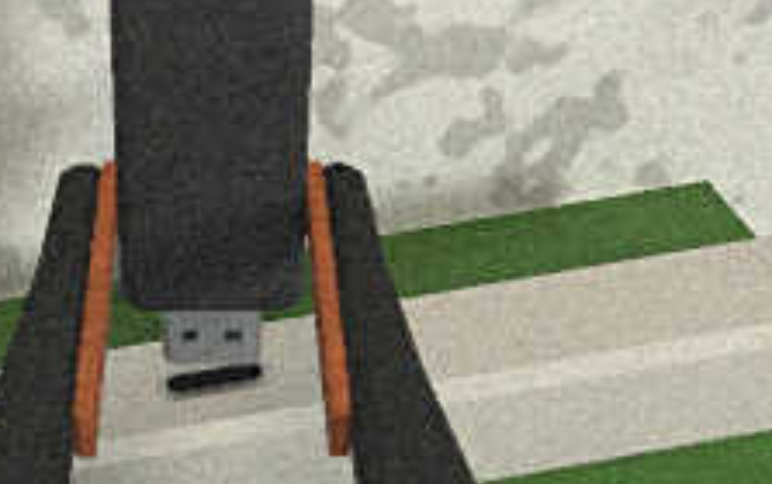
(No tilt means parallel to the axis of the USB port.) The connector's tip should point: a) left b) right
b

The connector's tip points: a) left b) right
a

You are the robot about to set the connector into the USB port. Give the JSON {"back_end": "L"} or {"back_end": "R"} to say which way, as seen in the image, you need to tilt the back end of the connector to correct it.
{"back_end": "L"}

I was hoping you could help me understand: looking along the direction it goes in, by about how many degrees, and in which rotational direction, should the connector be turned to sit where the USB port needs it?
9° counterclockwise

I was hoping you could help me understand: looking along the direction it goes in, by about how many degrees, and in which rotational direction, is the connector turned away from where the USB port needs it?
9° clockwise

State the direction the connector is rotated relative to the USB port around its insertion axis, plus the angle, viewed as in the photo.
clockwise, 9°
